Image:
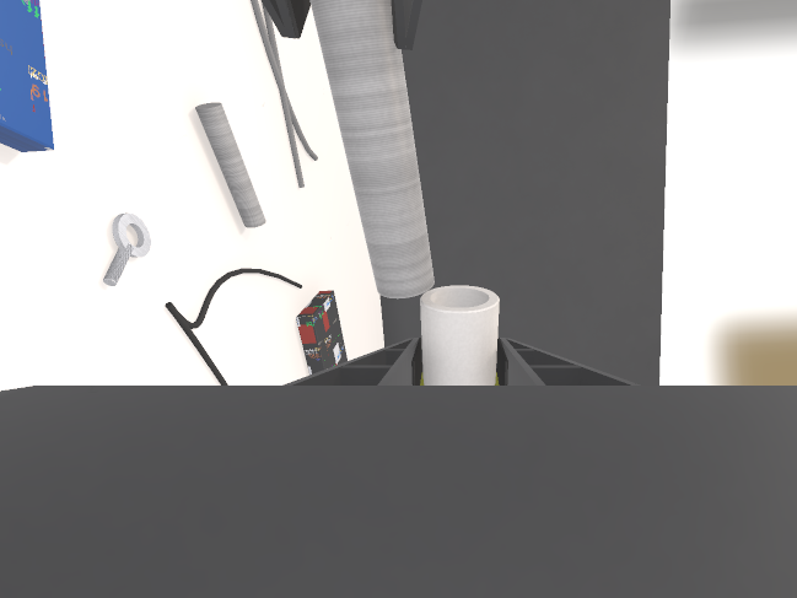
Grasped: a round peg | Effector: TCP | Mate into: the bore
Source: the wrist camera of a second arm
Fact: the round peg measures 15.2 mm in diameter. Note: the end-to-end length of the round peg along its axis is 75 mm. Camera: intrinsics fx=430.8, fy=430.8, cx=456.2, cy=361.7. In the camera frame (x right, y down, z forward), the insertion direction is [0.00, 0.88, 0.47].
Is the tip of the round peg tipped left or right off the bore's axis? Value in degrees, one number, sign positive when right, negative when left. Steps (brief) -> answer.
Tip at (405, 284)
50 mm back along its center line: (361, 50)
If it were straight, that would be at (392, 51)
The difference has a component of 27.4 px left
At about 5.03 px/mm, that's 27.4 / 5.03 = 5.4 mm
Its rear end leans asin(5.4 / 50) = 6° that way, so its tip points right
Answer: 6
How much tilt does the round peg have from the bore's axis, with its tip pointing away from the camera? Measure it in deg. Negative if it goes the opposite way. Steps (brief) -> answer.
If it were straight, the round peg would be seen about 72° from end-on
It's seen about 65° from end-on
Its rear end leans 72 - 65 = 7° towards the camera, so its tip points away from the camera
Answer: 7
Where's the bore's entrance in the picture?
(459, 297)
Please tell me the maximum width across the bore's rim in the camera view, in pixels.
59 px
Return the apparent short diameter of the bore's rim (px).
20 px
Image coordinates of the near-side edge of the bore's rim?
(461, 307)
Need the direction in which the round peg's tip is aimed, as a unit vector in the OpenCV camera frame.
[0.10, 0.80, 0.59]
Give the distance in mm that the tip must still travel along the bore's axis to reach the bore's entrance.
3.7 mm
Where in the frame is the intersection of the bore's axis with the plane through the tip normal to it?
(459, 283)
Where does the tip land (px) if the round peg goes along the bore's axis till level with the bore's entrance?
(406, 298)
